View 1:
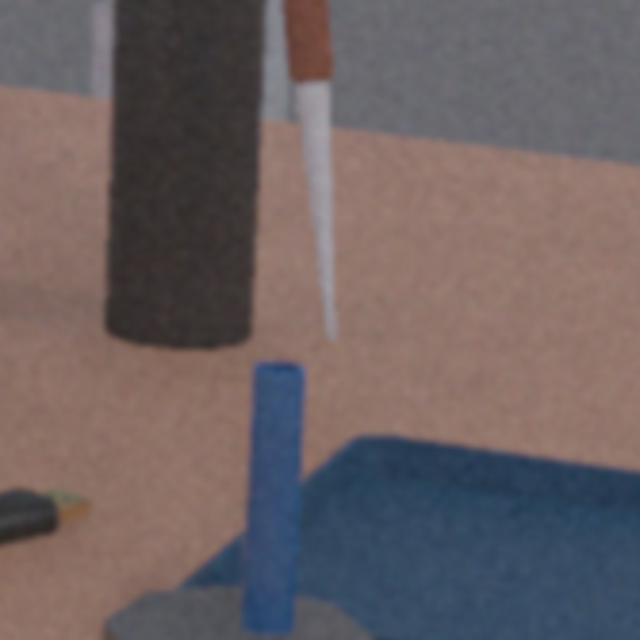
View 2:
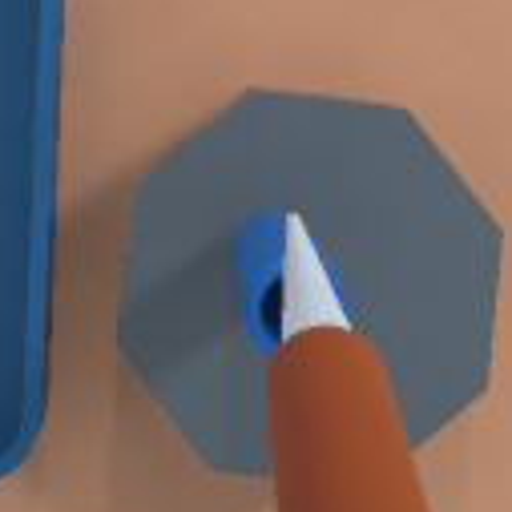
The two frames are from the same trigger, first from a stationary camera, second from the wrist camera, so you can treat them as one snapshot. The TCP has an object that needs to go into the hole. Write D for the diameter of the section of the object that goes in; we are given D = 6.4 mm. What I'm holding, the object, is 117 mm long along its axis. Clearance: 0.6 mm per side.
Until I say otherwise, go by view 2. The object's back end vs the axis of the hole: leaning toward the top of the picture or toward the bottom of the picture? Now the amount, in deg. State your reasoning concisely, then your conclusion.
Tip at (293, 219)
50 mm back along its center line: (325, 384)
If it were straight, that would be at (331, 288)
The difference has a component of 96.5 px toward the bottom of the picture
At about 14.52 px/mm, that's 96.5 / 14.52 = 6.6 mm
Its back end leans asin(6.6 / 50) = 8° that way, so its tip points toward the top of the picture
Answer: Down, 8 degrees
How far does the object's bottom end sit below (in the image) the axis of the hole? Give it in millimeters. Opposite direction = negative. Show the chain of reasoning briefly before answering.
Tip at (293, 219), hole at (297, 311)
Gap along the axis ≈ 6.4 mm
Pushed straight in, it lands at (289, 213)
Its miss has a component of 97.8 px toward the top of the picture
Scale that way ≈ 10.04 px/mm
Offset = 97.8 / 10.04 = 9.7 mm
Answer: -9.7
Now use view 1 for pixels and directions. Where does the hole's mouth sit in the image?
(279, 366)
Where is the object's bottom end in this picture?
(331, 339)
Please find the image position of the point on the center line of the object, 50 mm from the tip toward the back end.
(311, 78)
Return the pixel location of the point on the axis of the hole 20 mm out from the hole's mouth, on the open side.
(284, 264)
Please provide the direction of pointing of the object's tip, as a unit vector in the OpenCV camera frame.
[0.10, 0.99, 0.11]
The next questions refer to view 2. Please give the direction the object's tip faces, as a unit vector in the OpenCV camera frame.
[0.00, 0.01, 1.00]
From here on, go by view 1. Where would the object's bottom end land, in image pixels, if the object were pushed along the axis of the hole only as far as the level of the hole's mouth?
(329, 372)
